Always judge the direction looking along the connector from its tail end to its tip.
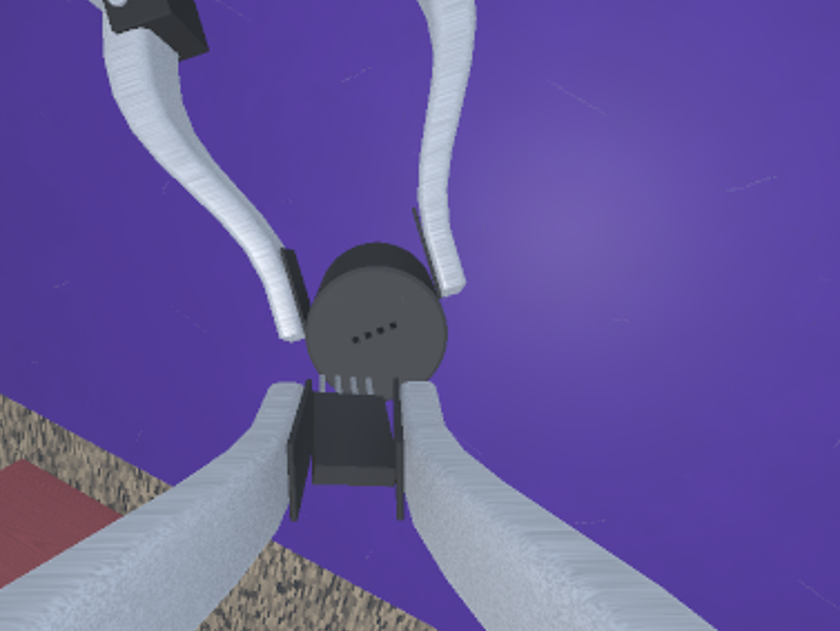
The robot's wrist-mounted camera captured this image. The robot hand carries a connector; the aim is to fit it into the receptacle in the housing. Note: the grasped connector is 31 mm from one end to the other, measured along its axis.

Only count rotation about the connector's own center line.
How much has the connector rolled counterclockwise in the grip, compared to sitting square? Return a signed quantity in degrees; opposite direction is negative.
-10

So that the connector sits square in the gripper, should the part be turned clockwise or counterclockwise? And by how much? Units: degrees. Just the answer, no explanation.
counterclockwise, 10 degrees

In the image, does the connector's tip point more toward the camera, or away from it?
away
